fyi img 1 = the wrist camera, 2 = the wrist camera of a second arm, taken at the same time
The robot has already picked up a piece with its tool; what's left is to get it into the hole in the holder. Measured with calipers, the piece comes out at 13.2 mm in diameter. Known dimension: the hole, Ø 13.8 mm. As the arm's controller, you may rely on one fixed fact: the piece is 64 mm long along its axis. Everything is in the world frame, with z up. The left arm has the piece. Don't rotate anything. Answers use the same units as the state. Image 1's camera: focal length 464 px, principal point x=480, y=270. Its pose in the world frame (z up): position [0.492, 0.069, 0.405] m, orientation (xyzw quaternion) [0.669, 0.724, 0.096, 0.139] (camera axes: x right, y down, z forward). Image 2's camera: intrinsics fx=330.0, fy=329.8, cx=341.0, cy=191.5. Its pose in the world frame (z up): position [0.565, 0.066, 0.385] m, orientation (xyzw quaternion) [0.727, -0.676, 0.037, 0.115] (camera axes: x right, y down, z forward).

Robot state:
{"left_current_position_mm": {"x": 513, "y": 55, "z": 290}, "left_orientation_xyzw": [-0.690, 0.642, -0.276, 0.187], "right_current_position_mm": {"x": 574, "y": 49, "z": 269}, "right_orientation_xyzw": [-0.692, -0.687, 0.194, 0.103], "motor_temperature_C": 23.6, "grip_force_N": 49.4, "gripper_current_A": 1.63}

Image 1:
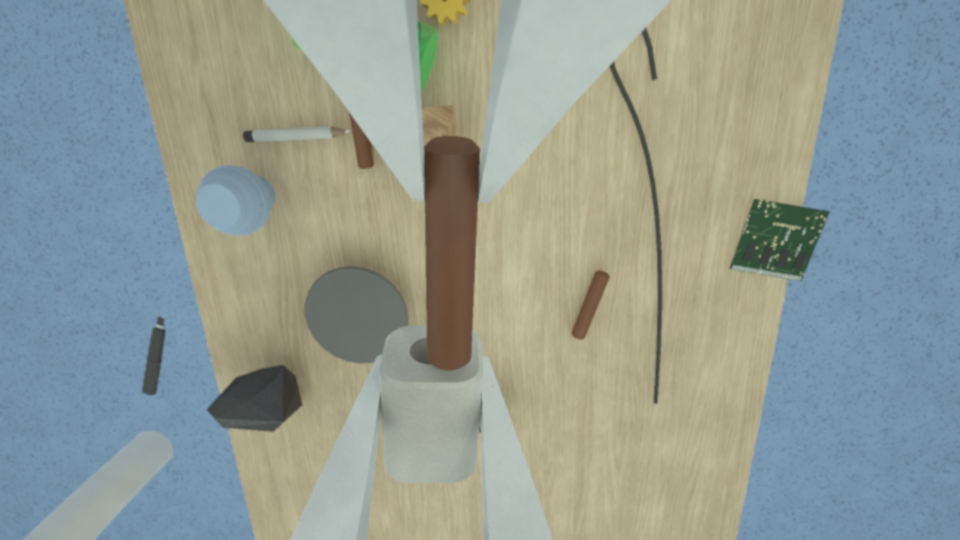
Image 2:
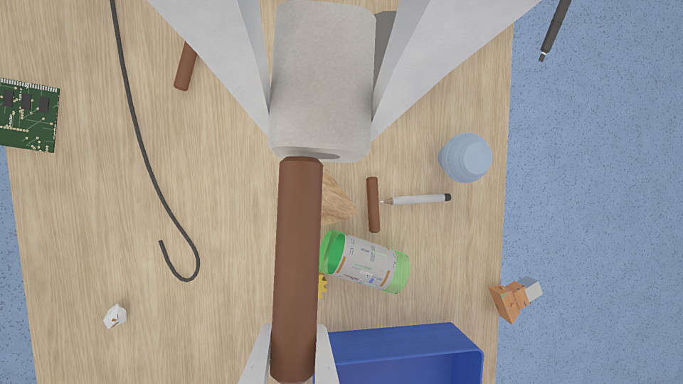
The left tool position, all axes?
{"x": 513, "y": 55, "z": 290}
